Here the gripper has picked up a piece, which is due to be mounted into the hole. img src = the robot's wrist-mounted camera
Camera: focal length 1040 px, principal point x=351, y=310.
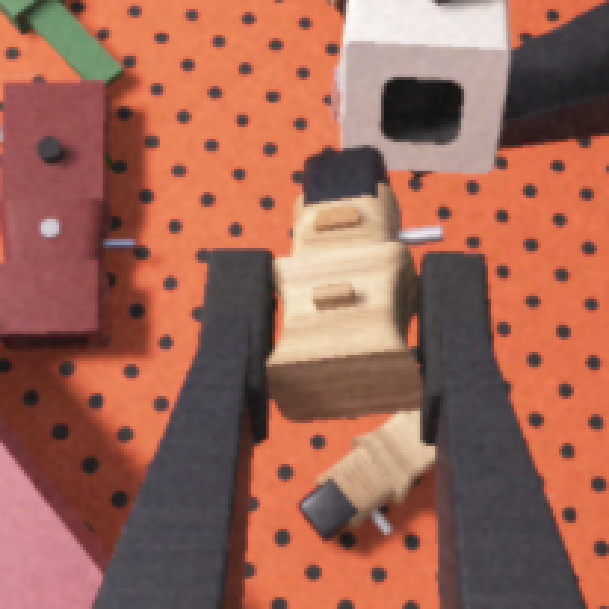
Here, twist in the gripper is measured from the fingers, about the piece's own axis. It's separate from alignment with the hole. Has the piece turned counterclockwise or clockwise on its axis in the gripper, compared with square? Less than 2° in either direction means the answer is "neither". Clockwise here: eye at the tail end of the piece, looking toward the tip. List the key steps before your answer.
Across its tip, its midline runs from x=312, y=181 to x=386, y=170
Square in the fingers, that would run from x=310, y=175 to x=387, y=176
So it's rolled about 13° counterclockwise
So: counterclockwise
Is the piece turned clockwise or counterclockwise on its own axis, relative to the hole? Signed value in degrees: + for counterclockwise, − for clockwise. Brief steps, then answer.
Across its tip, its midline runs from x=312, y=181 to x=386, y=170
Matched to the hole, that would run from x=310, y=175 to x=387, y=176
So it's rolled about 13° counterclockwise
So: 13
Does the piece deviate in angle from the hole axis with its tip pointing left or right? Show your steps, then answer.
Tip at x=348, y=176
30 mm back along its center line: x=346, y=341
If it were straight, that would be at x=331, y=331
The difference has a component of 14.7 px right
At about 7.71 px/mm, that's 14.7 / 7.71 = 1.9 mm
Its tail end leans asin(1.9 / 30) = 4° that way, so its tip points left
So: left
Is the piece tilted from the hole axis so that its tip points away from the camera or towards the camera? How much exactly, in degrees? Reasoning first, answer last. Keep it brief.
If it were straight, the piece would be seen about 42° from end-on
It's seen about 46° from end-on
Its tail end leans 46 - 42 = 4° away from the camera, so its tip points towards the camera
So: towards, 4°
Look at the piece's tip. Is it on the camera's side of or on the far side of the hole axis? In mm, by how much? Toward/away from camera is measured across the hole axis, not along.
far side, 1.2 mm
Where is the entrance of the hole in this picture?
x=421, y=111
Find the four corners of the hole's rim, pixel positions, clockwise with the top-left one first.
x=382, y=75, x=466, y=80, x=458, y=145, x=379, y=140
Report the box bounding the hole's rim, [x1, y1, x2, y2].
[379, 75, 466, 145]
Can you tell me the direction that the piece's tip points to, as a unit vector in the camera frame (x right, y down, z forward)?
[0.01, -0.80, 0.60]
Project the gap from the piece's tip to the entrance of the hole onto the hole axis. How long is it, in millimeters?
15.0 mm
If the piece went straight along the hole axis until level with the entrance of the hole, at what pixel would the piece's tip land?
x=356, y=112
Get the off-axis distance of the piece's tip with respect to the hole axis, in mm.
10.3 mm
